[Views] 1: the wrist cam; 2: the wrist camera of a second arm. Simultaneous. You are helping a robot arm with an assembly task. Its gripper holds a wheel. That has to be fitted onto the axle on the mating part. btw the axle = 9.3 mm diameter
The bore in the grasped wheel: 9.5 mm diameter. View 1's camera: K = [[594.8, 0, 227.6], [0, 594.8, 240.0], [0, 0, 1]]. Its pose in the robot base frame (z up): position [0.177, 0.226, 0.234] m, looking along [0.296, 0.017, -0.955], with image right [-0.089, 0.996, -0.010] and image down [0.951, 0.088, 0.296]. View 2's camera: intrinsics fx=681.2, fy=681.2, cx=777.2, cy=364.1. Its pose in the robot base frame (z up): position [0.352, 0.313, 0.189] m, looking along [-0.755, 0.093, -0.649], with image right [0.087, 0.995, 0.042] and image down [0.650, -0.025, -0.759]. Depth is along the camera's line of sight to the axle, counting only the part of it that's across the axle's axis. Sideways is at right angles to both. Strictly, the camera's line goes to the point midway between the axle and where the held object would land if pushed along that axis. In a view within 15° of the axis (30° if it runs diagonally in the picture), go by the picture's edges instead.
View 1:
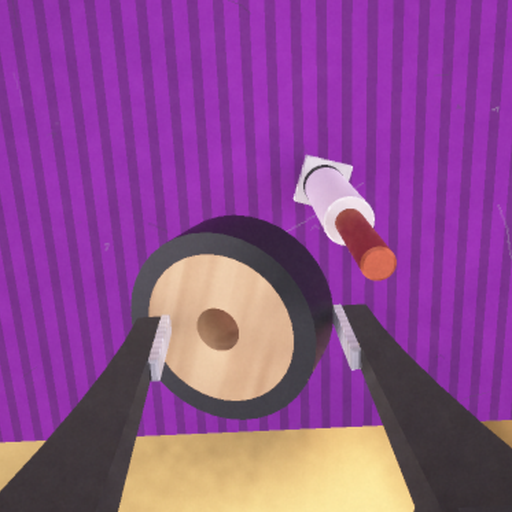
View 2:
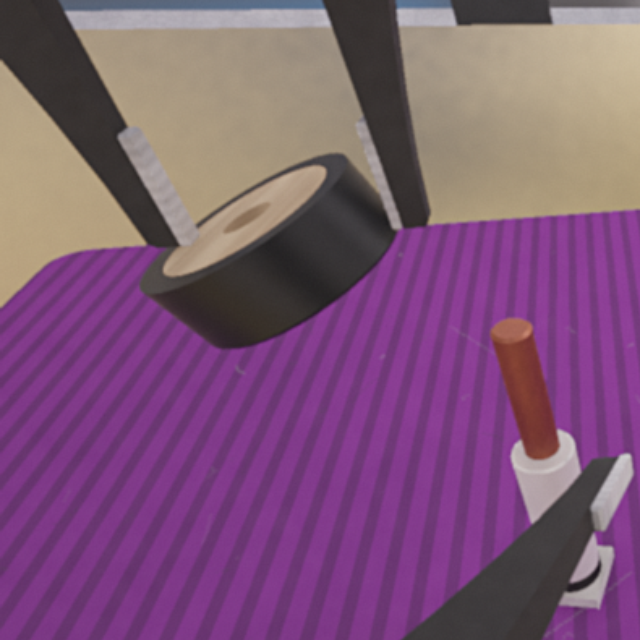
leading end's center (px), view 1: (244, 302)
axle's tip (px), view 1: (379, 264)
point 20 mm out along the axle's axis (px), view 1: (400, 295)
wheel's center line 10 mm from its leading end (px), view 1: (226, 320)
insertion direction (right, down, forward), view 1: [0.01, -0.30, 0.96]
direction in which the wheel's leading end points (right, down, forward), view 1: [0.39, -0.28, 0.87]
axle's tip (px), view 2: (510, 328)
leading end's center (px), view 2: (309, 276)
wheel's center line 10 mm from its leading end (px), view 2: (268, 237)
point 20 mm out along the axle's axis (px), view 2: (490, 252)
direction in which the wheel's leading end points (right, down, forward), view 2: [0.34, 0.66, 0.67]
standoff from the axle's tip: 18.3 mm
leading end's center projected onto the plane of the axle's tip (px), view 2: (343, 347)
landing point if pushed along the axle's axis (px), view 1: (243, 274)
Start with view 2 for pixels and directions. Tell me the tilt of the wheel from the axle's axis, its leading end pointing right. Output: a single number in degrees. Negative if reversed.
21
